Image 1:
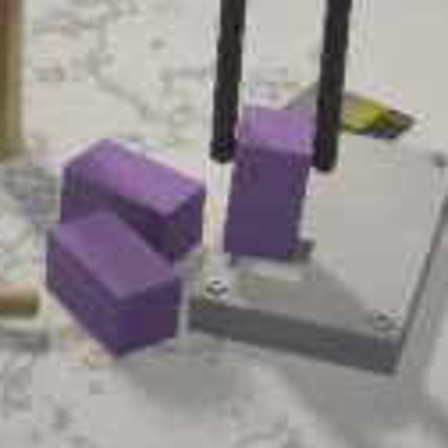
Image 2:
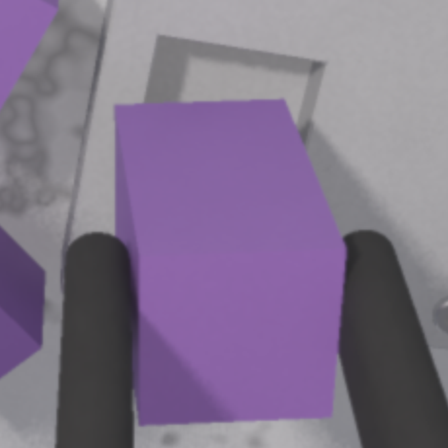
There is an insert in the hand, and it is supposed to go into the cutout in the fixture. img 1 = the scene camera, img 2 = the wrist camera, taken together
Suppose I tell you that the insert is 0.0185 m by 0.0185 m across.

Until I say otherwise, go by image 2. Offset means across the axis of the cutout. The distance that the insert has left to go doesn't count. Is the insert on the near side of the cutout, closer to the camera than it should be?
No
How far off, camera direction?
2.3 mm too far from the camera.
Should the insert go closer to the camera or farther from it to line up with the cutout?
Closer
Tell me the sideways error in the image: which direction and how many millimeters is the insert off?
Left, 4.0 mm
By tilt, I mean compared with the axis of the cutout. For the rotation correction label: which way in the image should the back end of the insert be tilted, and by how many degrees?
Left, 3°
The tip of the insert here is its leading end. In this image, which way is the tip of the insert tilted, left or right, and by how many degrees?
Left, 3 degrees
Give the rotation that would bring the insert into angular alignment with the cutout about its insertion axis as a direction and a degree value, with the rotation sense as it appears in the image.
clockwise 10 deg
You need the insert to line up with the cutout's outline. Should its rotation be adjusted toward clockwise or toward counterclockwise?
It should be adjusted toward clockwise.
